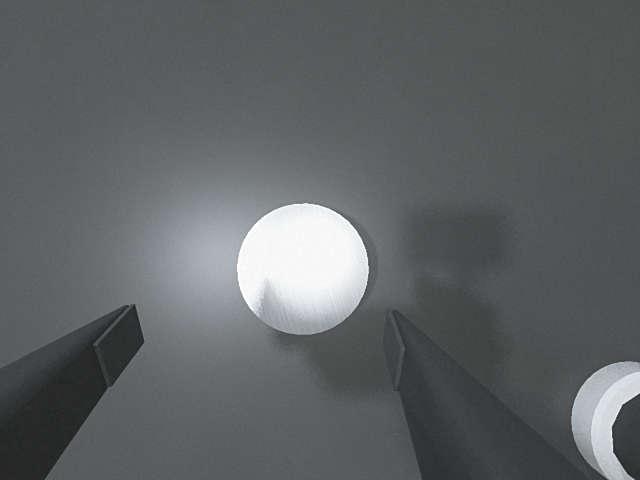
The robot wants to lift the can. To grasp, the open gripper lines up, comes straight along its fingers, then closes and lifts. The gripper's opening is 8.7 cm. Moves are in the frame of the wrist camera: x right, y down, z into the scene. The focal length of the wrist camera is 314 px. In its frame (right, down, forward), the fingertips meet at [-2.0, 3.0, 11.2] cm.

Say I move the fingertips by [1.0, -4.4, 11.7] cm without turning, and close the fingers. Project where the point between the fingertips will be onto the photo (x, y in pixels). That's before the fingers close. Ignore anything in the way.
[306, 220]

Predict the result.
It's held firmly, and lifts cleanly.

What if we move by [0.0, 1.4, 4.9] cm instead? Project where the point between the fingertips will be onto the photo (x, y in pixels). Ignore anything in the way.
[280, 326]

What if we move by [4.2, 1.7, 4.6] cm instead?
[362, 333]
